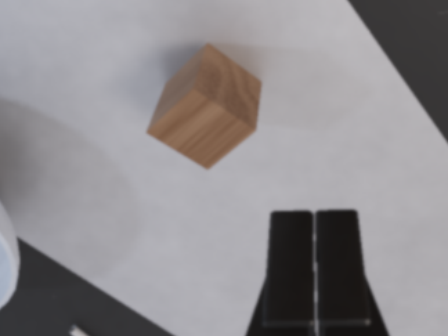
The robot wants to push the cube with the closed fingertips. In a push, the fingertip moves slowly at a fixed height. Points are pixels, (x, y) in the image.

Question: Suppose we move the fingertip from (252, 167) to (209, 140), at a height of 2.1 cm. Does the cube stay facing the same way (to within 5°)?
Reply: No
